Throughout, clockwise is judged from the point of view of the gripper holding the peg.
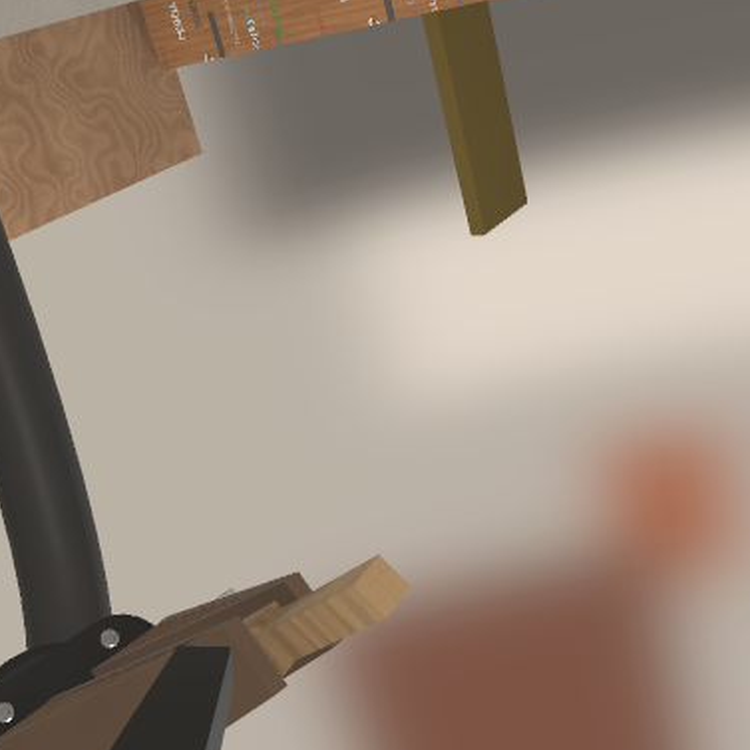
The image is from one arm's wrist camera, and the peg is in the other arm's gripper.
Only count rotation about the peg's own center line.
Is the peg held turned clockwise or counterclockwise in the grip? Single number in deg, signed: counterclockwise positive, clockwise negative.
-11.3

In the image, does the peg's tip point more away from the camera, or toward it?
Toward

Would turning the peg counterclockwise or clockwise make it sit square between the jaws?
Counterclockwise
